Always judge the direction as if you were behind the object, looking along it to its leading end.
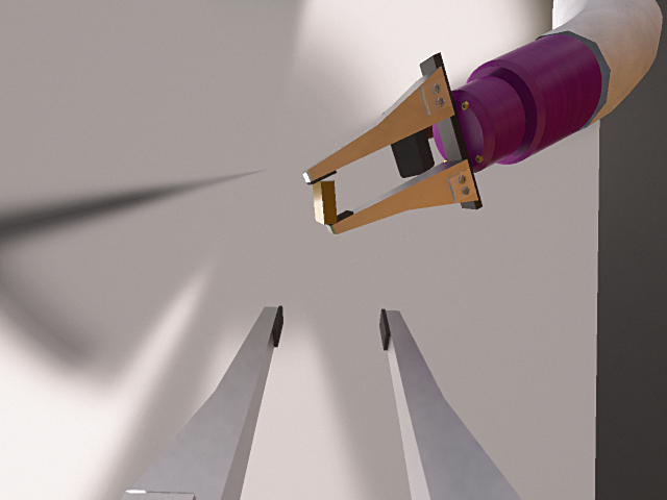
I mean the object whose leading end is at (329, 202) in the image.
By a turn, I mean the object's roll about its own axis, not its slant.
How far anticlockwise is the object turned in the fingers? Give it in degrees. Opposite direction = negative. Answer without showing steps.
+20
